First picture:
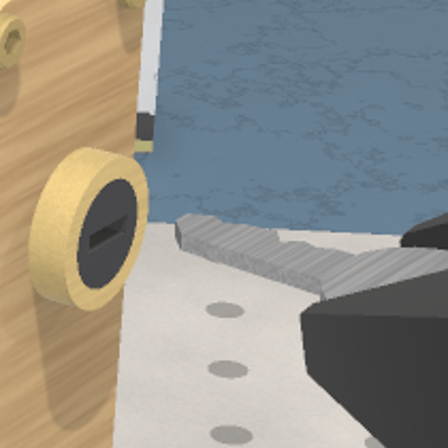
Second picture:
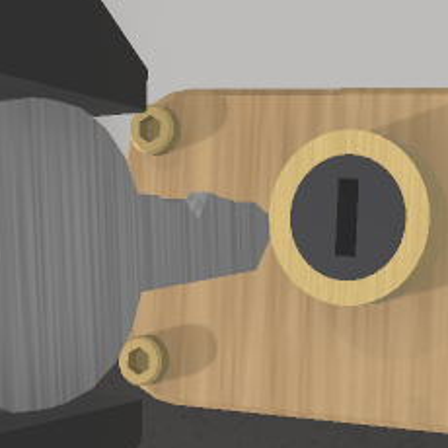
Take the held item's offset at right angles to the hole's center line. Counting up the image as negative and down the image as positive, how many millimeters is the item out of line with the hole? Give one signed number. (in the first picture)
-4 mm

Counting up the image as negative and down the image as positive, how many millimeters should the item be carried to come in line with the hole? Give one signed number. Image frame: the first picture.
+4 mm

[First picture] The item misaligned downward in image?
No

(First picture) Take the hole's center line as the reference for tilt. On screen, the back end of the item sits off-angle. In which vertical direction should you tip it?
Up

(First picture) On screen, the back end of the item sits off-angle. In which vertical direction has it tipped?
Down

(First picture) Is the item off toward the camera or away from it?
toward

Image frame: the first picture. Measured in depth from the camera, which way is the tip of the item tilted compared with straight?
Away from the camera
